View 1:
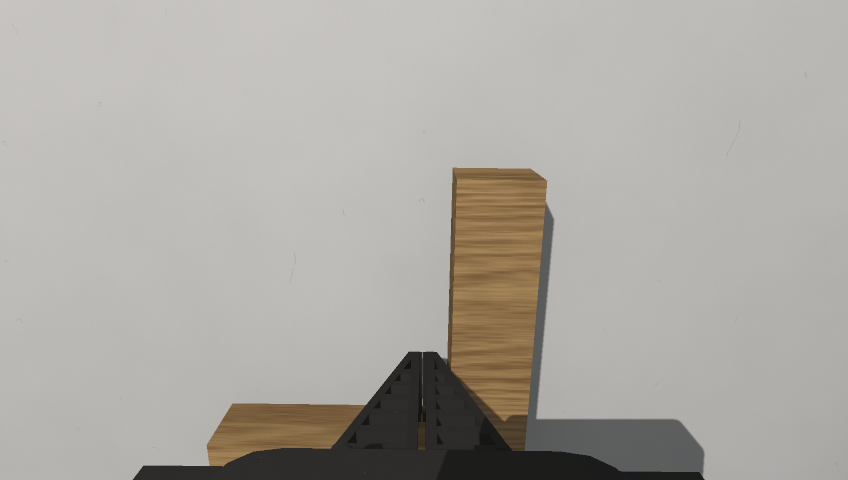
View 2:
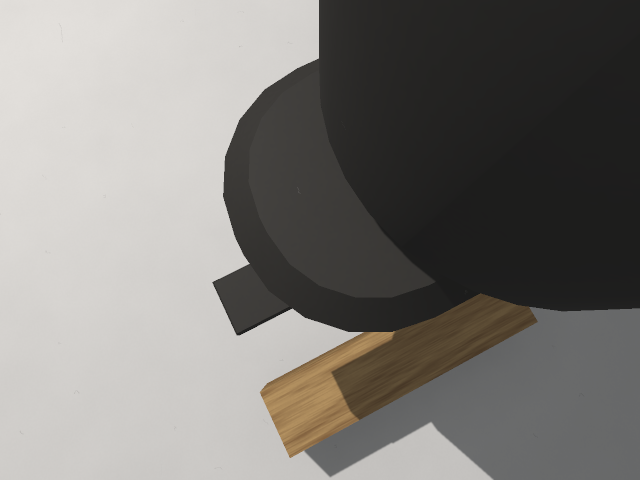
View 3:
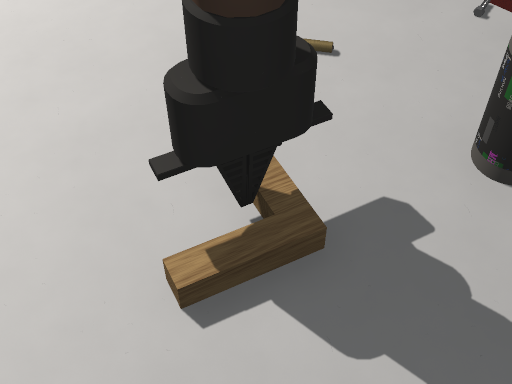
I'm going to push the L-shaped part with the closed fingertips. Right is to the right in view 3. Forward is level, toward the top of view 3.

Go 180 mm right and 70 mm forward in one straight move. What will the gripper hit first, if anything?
The L-shaped part
